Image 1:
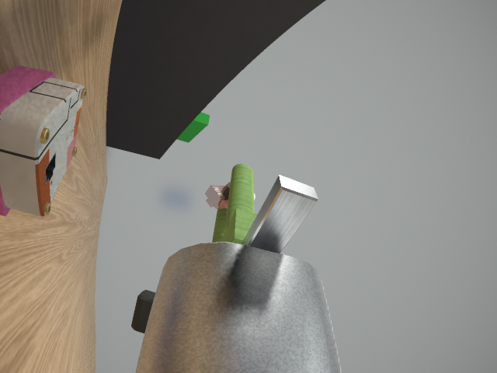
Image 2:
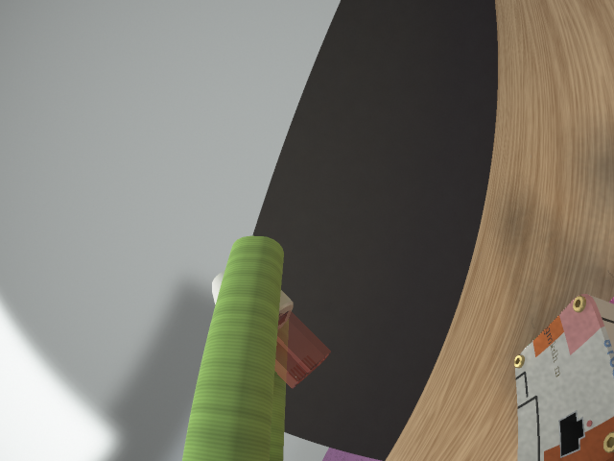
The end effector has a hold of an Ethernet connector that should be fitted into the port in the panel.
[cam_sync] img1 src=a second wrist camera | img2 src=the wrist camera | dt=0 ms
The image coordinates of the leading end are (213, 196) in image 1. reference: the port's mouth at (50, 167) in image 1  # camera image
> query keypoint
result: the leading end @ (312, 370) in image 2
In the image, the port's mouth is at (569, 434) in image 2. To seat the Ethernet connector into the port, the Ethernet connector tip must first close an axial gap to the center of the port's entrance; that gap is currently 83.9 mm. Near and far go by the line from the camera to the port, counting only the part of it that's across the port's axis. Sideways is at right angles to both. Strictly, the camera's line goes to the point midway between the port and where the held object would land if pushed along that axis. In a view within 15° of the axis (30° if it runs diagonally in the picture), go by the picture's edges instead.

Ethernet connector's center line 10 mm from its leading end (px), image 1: (224, 196)
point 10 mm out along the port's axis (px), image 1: (69, 172)
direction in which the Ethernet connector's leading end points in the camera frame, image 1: [-0.55, -0.03, -0.83]
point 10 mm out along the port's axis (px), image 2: (549, 434)
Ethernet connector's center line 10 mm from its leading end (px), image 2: (283, 341)
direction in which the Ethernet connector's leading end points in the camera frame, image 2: [0.69, 0.61, -0.39]
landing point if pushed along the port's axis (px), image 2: (567, 420)
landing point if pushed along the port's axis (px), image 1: (54, 161)
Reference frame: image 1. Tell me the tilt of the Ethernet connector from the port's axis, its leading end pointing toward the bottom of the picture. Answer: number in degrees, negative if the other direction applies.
8
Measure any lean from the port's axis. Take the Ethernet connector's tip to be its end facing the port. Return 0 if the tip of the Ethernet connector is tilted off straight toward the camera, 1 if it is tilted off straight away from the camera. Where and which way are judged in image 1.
0
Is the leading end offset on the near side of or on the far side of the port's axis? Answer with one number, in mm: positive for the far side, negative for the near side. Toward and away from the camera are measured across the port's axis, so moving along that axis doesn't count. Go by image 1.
3.9
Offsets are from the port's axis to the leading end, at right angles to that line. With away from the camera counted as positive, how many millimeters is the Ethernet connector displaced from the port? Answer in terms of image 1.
3.9 mm
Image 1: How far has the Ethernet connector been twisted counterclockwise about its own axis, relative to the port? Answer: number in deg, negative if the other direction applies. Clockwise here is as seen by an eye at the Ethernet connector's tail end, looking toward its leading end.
0
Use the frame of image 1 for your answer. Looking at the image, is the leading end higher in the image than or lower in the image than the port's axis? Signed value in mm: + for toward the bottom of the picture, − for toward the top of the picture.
-3.1
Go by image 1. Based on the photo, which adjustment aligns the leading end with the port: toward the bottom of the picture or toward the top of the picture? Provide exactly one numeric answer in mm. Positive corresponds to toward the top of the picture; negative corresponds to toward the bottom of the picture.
-3.1
